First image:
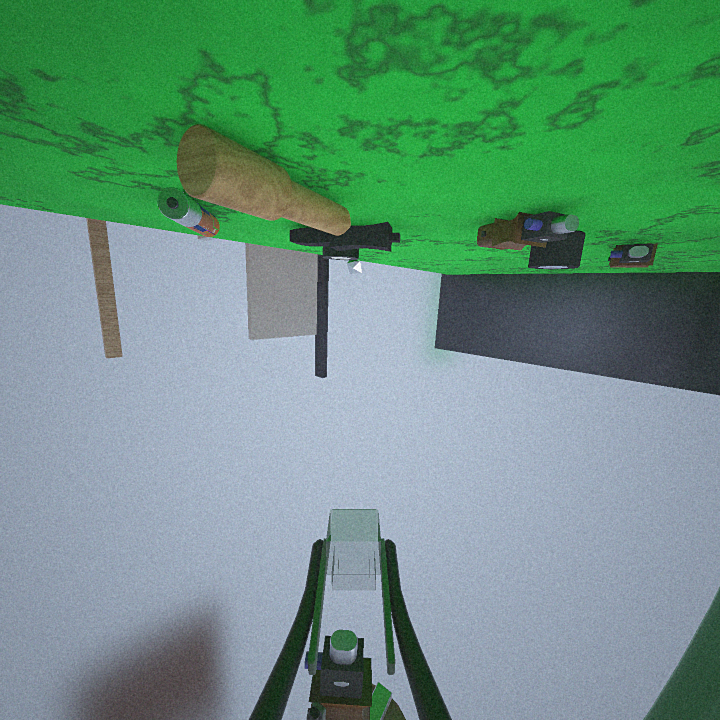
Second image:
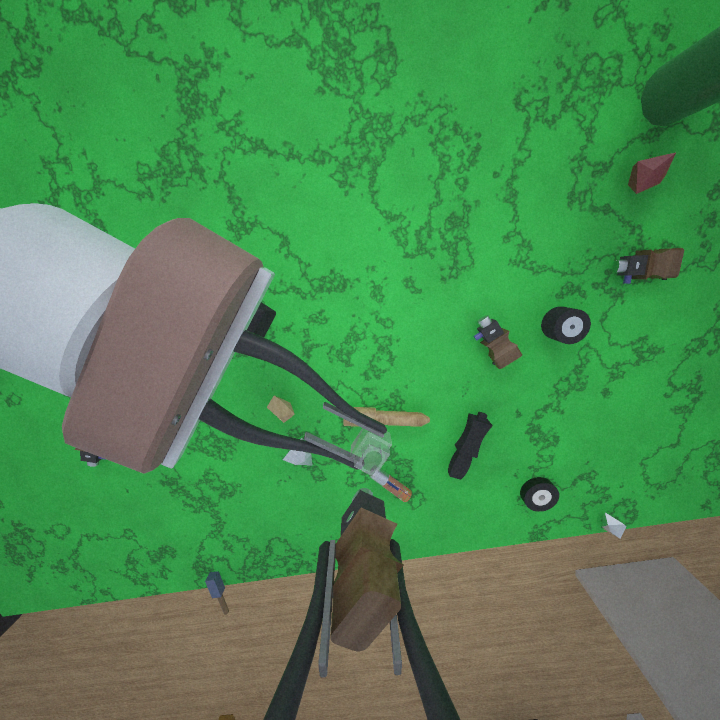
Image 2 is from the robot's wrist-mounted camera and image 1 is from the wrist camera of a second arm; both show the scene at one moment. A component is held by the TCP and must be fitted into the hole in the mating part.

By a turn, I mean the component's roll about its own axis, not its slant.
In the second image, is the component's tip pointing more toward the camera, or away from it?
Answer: Away
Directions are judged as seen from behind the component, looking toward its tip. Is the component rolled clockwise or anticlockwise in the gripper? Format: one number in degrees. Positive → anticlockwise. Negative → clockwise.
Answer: -31
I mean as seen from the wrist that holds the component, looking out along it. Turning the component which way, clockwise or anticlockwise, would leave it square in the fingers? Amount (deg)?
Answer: Anticlockwise, 31°
